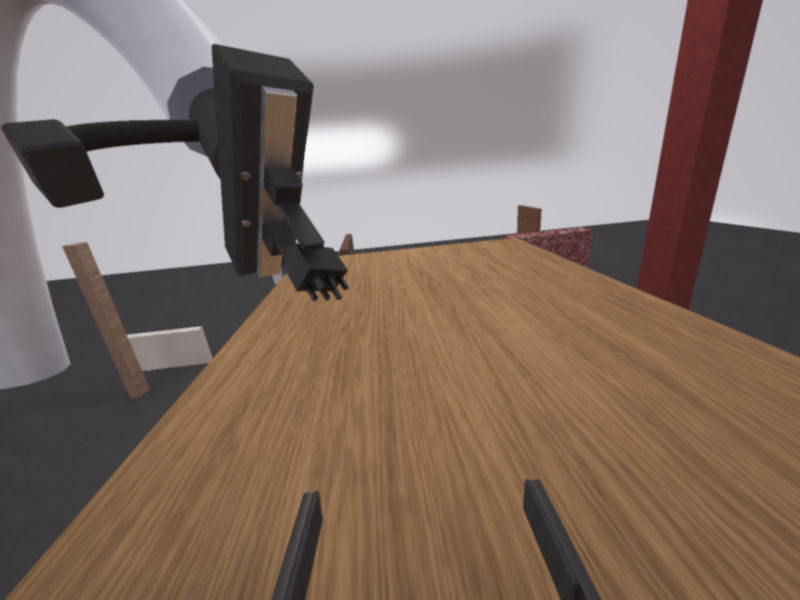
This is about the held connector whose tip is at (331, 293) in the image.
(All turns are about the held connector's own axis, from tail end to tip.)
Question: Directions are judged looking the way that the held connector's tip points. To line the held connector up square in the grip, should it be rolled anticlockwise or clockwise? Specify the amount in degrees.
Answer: Clockwise, 19 degrees
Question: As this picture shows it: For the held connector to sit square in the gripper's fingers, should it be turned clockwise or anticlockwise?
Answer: Anticlockwise
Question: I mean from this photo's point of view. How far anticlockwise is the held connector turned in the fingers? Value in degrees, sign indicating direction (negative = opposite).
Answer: -19
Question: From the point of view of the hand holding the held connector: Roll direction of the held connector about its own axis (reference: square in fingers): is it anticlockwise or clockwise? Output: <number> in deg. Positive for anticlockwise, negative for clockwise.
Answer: 19
